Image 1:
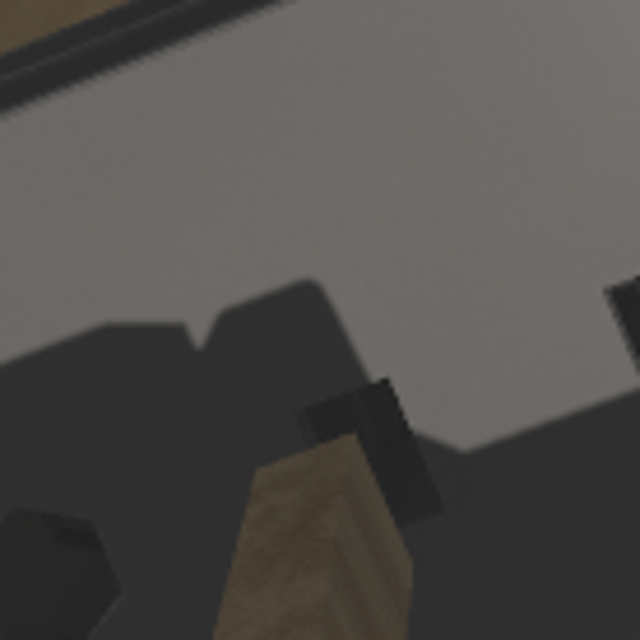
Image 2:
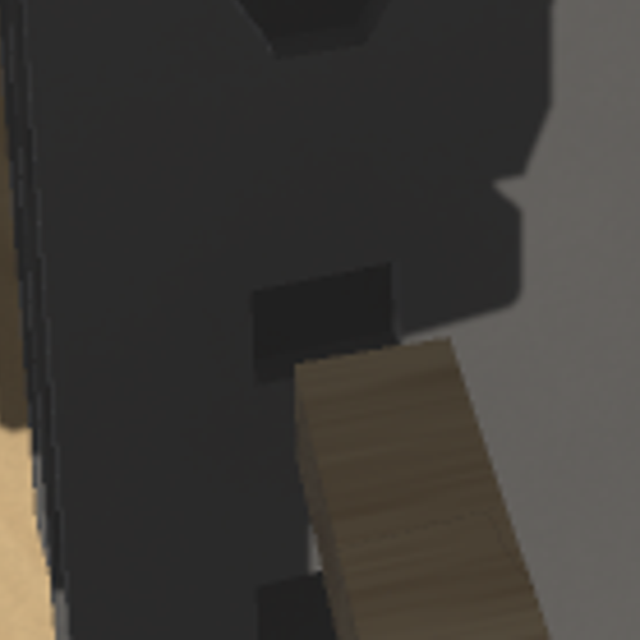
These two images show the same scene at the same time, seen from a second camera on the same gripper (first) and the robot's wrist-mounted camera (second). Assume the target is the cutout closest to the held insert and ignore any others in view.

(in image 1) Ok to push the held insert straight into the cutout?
No. Swing the held insert's back end 3 deg left, pivoting on its tip. Move the held insert 1.2 mm right. Then push it straight in.
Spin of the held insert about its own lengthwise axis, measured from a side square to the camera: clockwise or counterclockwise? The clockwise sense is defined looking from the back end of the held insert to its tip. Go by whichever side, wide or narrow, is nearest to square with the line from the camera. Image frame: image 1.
counterclockwise
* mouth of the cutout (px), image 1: x=369, y=461
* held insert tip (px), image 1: x=335, y=516
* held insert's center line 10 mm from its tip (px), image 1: x=320, y=599
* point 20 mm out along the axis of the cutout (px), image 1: x=328, y=607
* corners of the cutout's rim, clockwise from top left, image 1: x=292, y=412, x=388, y=376, x=445, y=511, x=349, y=546
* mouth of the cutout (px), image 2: x=328, y=323
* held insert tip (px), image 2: x=372, y=394
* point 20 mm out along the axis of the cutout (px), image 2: x=404, y=525
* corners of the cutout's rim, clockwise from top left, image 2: x=251, y=291, x=401, y=260, x=402, y=353, x=255, y=386
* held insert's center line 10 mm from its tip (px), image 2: x=403, y=504
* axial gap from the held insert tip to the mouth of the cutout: 9.1 mm
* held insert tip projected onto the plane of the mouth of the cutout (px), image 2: x=339, y=309
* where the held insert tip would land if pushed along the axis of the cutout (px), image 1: x=353, y=455
